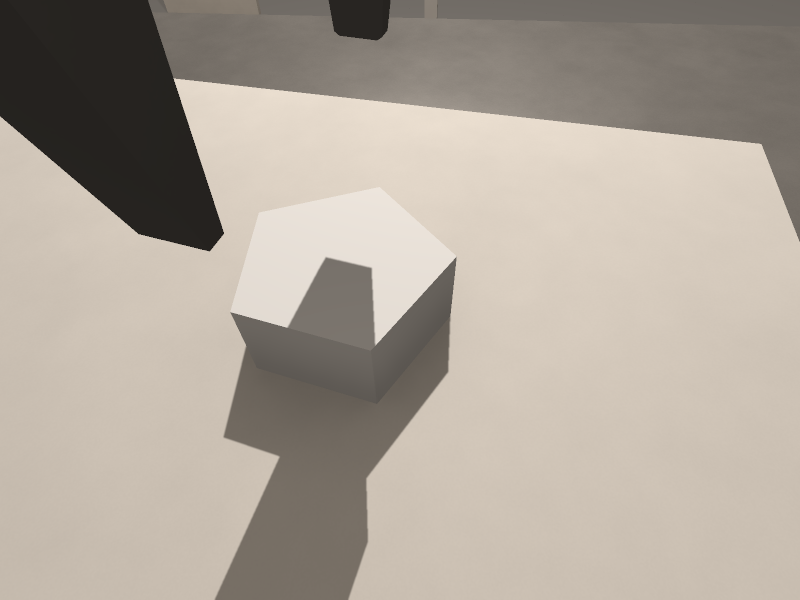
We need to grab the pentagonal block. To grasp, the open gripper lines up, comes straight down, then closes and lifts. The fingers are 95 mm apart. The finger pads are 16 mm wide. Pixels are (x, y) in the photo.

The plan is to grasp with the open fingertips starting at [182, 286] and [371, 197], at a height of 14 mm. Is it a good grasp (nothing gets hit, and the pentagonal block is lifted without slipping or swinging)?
No
